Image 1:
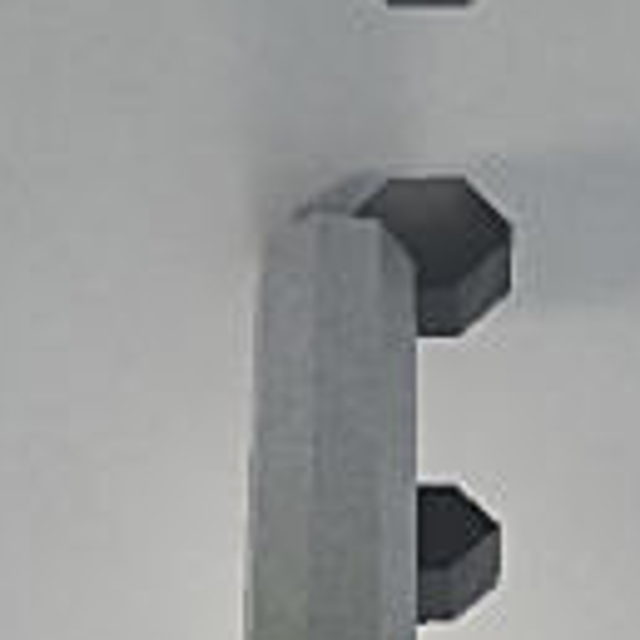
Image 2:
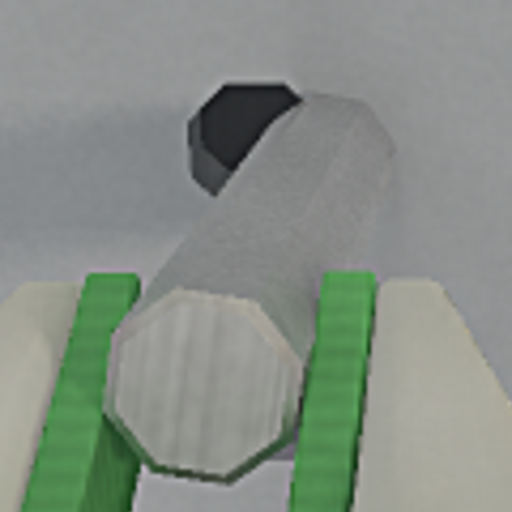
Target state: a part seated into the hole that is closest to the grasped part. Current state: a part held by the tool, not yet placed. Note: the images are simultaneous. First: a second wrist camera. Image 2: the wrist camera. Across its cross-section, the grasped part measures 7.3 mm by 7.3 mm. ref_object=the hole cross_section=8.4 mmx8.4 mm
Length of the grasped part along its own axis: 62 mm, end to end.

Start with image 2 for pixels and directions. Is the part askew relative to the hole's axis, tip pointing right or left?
Right
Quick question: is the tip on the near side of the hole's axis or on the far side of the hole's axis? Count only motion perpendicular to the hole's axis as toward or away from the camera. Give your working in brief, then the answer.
Image 2: tip at (331, 156), hole at (259, 150)
Image 1: tip at (334, 270), hole at (425, 259)
Let g be the gap along the axis, d the offset away from image 2's camera, and s the offset to the right in image 2
s ≈ 4.2 mm
In image 2 it looks -0.9 mm out along the axis: 0.36 g + 0.93 d - 0.03 s = -0.9
In image 1 it looks 0.3 mm out along the axis: 0.45 g - 0.84 d - 0.31 s = 0.3
Solving: g = 1.2 mm, d = -1.3 mm
Final answer: Near side
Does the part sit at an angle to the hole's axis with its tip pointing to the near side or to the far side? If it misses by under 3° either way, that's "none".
Far side
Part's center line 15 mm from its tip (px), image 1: (331, 485)
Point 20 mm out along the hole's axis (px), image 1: (435, 470)
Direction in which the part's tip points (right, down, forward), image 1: [0.01, -0.81, 0.58]
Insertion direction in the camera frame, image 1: [0.01, -0.67, 0.74]
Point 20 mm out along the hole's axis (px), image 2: (221, 281)
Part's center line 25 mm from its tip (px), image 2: (292, 226)
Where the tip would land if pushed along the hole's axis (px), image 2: (332, 149)
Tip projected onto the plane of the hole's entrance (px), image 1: (334, 259)
